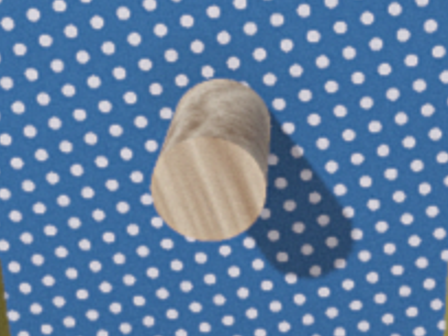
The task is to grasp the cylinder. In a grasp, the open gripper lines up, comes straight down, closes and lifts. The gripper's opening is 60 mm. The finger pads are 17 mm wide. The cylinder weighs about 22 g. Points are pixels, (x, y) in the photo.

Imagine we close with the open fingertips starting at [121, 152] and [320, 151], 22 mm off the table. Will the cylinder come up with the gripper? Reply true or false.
true
